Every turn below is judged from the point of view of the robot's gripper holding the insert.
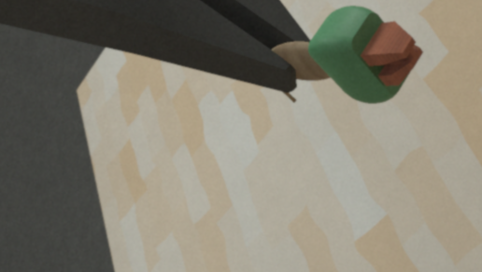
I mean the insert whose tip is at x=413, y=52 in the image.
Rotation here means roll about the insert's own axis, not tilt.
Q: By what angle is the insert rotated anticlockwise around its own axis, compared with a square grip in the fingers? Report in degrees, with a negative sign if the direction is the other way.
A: -14
